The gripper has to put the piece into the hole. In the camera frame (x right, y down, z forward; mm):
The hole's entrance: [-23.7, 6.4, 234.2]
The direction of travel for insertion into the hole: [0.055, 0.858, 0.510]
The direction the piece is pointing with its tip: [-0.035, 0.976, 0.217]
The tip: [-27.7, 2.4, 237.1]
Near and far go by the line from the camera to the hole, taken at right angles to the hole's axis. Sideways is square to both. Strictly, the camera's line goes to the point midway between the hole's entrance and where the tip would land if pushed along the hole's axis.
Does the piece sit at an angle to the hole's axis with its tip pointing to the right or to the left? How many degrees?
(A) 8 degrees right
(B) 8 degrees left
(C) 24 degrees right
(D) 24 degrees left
B
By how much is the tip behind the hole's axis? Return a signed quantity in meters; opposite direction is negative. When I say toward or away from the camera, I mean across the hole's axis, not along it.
0.0051
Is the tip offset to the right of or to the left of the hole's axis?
Left
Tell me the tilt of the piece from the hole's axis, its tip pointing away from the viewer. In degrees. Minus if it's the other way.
-17
